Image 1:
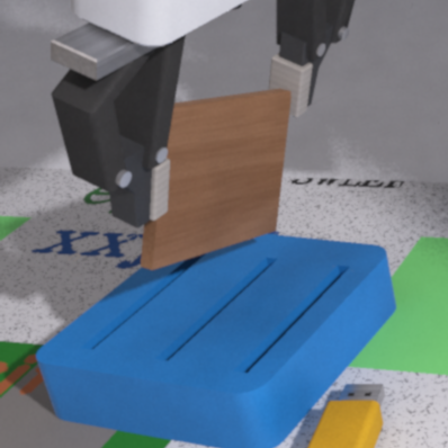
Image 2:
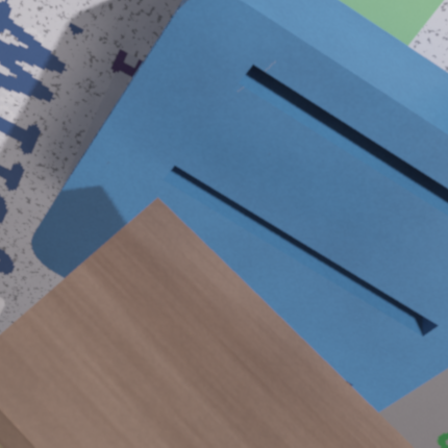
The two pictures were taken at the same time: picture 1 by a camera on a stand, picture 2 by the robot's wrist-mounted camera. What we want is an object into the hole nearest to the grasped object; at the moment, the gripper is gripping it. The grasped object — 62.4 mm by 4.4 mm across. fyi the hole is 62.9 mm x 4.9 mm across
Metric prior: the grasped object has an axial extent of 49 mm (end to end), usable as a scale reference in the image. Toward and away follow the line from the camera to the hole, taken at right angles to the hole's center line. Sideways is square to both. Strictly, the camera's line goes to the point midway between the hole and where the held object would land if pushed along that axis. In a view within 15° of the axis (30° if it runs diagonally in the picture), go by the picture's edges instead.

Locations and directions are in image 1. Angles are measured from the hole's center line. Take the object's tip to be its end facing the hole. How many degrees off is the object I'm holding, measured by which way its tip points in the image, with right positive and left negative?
-18°
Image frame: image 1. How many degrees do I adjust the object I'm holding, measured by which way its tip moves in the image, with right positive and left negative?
18°
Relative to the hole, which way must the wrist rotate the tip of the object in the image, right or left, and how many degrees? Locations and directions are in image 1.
Right, 18 degrees
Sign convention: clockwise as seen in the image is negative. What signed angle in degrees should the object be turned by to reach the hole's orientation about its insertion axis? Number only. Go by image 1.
3
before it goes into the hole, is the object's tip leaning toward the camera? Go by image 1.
yes
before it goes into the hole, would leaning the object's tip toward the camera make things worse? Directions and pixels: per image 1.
yes
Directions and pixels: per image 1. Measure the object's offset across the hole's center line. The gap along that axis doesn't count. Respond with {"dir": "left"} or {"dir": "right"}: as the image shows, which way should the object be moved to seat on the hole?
{"dir": "left"}
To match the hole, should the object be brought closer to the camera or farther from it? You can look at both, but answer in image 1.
Closer
